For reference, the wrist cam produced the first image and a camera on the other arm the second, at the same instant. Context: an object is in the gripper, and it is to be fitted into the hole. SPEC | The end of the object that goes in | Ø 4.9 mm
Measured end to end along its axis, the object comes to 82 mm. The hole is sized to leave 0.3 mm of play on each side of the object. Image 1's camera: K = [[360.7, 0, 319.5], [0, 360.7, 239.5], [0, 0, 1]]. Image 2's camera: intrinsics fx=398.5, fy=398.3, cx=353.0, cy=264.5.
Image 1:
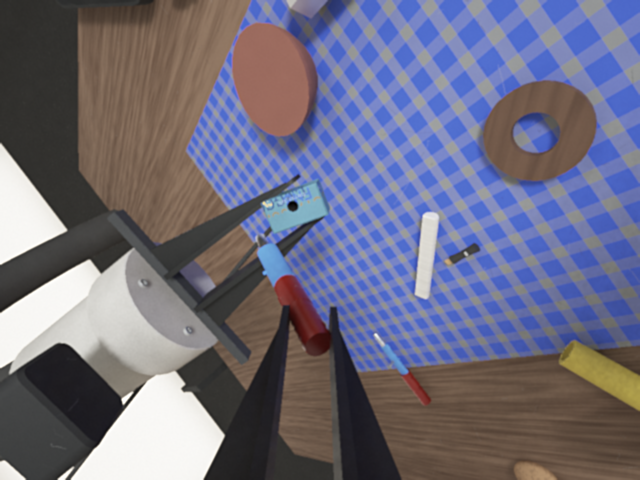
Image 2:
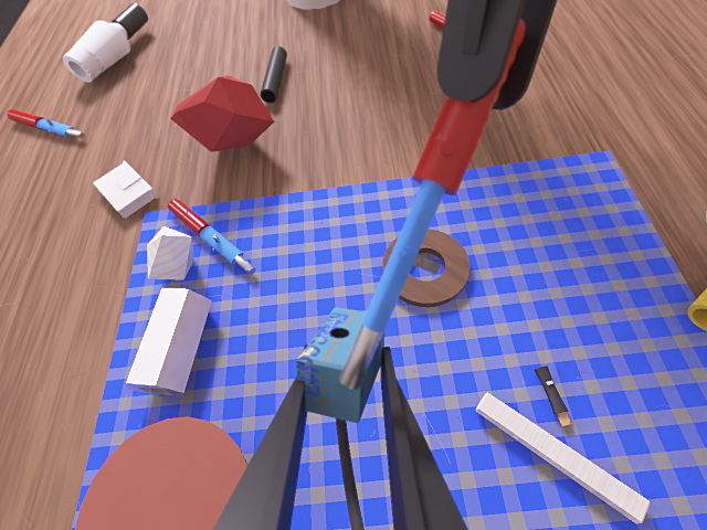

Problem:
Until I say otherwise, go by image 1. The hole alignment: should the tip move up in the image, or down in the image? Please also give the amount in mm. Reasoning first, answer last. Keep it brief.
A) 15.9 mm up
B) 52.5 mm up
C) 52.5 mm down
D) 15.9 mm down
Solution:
Tip at (260, 237), hole at (292, 206)
Gap along the axis ≈ 1.1 mm
Pushed straight in, it lands at (260, 237)
Its miss has a component of 31.7 px down in the image
Scale that way ≈ 1.99 px/mm
Offset = 31.7 / 1.99 = 15.9 mm
Answer: A
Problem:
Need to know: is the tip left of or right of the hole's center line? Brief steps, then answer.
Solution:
Tip at (260, 237), hole at (292, 206)
Gap along the axis ≈ 1.1 mm
Pushed straight in, it lands at (260, 237)
Its miss has a component of 33.2 px left
Scale that way ≈ 2.02 px/mm
Offset = 33.2 / 2.02 = 16.4 mm
Answer: left
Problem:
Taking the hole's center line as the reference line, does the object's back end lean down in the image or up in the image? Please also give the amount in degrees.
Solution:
down, 7°
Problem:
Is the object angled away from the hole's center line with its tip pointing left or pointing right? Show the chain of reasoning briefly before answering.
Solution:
Tip at (260, 237)
50 mm back along its center line: (289, 290)
If it were straight, that would be at (227, 278)
The difference has a component of 57.2 px right
At about 2.67 px/mm, that's 57.2 / 2.67 = 21.4 mm
Its back end leans asin(21.4 / 50) = 25° that way, so its tip points left
Answer: left
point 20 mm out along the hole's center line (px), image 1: (285, 216)
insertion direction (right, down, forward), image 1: [0.08, -0.30, 0.95]
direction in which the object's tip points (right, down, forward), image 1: [-0.36, -0.40, 0.84]
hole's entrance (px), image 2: (339, 333)
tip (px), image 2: (348, 383)
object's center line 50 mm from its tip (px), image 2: (440, 171)
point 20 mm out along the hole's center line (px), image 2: (340, 265)
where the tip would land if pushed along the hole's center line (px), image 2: (348, 387)
